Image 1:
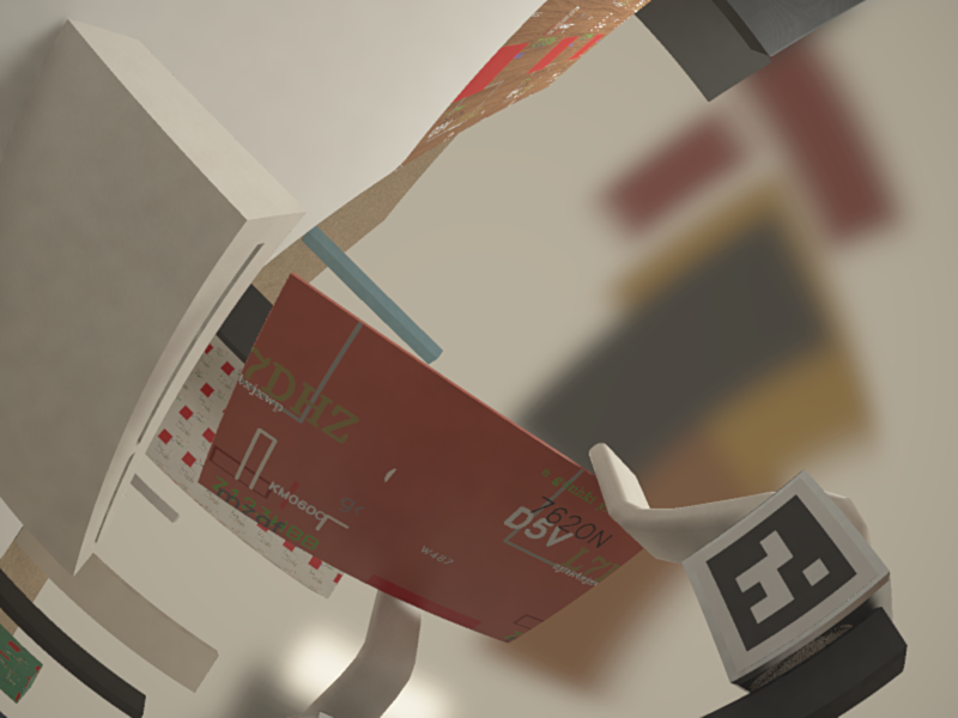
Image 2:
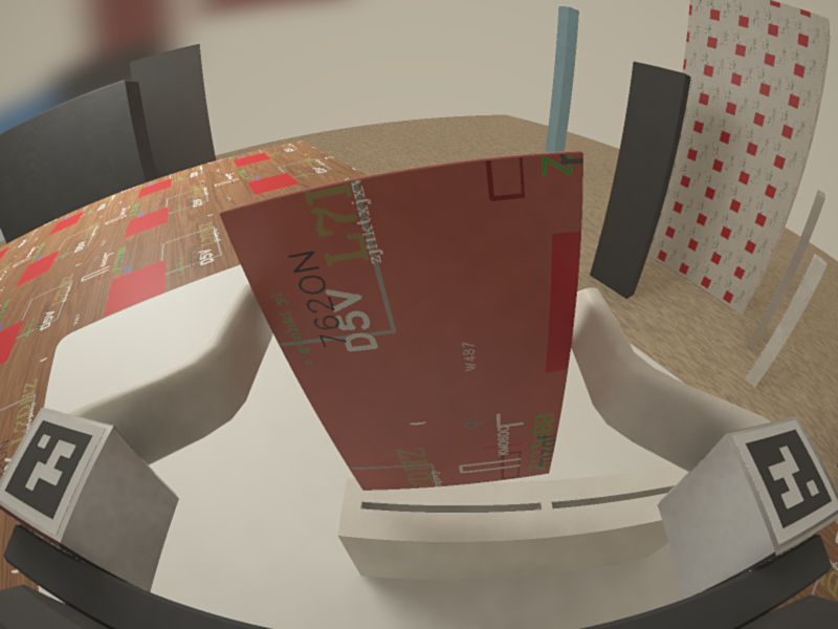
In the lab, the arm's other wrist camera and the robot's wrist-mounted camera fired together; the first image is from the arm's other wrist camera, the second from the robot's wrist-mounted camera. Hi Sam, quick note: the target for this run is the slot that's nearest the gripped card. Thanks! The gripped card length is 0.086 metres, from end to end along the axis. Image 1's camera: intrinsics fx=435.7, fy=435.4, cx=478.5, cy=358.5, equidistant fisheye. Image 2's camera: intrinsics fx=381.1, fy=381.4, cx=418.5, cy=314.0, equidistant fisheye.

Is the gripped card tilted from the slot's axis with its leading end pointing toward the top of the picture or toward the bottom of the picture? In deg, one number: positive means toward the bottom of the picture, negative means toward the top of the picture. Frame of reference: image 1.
+8
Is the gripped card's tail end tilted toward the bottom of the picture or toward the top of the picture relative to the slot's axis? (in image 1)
Up
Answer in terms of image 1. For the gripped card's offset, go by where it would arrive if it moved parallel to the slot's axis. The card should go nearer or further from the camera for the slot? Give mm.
Nearer, 2.4 mm.
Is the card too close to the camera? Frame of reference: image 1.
No.
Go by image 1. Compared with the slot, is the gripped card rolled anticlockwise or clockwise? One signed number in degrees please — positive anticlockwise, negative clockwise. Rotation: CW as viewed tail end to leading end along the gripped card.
+1
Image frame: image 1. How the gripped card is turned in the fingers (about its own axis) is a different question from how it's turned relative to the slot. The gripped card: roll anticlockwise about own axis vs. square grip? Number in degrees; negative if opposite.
0
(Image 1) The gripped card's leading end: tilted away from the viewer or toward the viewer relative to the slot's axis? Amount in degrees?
Away, 6°
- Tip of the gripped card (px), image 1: (231, 395)
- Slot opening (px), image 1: (181, 363)
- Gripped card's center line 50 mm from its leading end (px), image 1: (454, 533)
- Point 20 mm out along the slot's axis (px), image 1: (260, 440)
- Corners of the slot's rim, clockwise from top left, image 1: (257, 244), (265, 242), (139, 443), (133, 448)
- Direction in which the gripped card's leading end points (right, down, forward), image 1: [-0.80, -0.56, -0.22]
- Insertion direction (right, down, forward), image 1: [-0.69, -0.68, -0.26]
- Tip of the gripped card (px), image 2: (454, 484)
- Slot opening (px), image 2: (452, 509)
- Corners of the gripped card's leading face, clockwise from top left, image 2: (367, 488), (543, 471), (544, 474), (367, 490)
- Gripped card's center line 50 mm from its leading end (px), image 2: (429, 362)
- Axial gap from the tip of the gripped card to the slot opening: 10.6 mm
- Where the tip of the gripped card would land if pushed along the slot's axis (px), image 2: (452, 499)
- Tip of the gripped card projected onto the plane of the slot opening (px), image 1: (191, 355)
